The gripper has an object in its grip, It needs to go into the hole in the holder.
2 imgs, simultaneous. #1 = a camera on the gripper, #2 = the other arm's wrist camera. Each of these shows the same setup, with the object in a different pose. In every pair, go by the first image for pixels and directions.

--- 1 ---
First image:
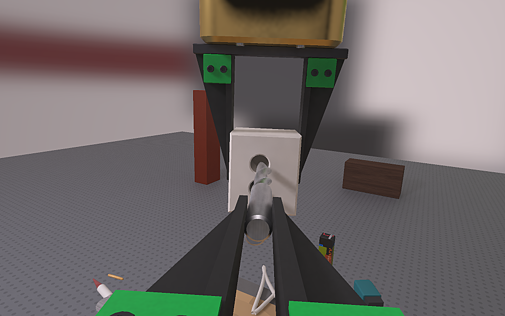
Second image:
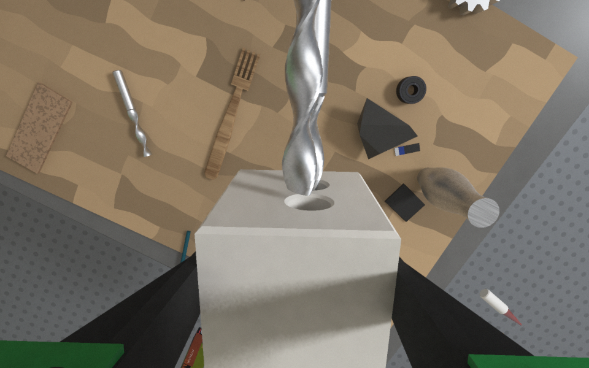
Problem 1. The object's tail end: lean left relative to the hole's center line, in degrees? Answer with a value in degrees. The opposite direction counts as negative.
1
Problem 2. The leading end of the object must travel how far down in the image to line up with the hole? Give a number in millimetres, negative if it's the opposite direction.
-1.9
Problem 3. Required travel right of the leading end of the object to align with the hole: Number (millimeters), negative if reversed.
-3.0
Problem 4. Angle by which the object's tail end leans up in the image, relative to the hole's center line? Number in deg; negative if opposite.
0
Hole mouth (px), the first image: (259, 164)
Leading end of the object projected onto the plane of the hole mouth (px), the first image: (264, 167)
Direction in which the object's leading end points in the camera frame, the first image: [0.06, -0.19, 0.98]
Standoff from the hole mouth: 2.5 mm

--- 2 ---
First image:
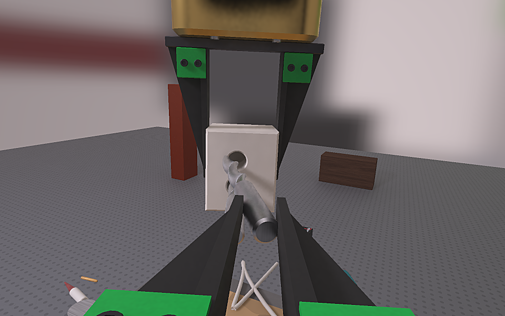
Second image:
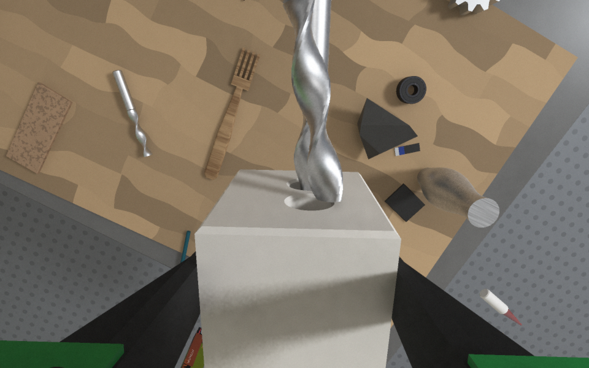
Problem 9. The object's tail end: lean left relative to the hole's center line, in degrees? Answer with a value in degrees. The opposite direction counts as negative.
-10
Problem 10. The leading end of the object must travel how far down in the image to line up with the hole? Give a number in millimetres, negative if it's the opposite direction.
0.1
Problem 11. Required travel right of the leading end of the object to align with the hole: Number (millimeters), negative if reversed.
5.1
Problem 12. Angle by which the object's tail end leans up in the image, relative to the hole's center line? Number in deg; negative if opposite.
-3
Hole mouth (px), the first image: (236, 161)
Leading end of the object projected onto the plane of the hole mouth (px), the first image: (228, 161)
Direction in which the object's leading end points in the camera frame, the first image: [-0.22, -0.25, 0.94]
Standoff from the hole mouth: 0.9 mm
